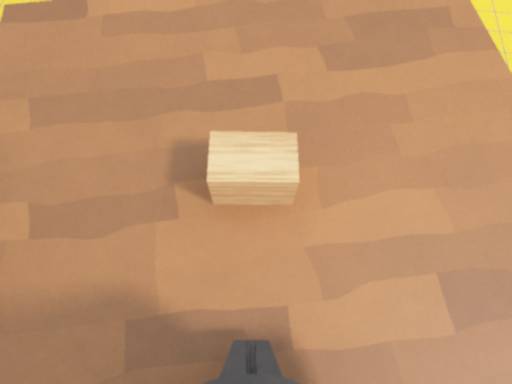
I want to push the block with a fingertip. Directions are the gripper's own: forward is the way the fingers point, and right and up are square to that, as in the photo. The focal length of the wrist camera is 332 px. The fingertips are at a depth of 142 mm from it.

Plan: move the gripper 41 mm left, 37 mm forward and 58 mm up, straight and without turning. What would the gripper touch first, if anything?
Nothing
